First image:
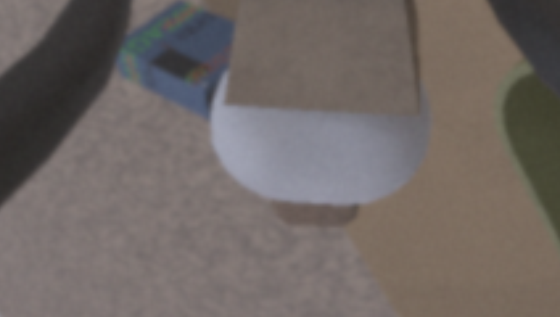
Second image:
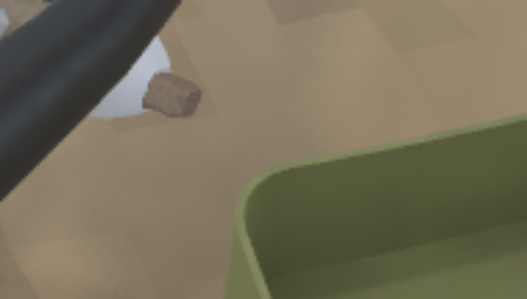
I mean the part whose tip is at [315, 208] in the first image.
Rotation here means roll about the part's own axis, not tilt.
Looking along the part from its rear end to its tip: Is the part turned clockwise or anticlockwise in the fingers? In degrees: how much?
clockwise, 7.7°
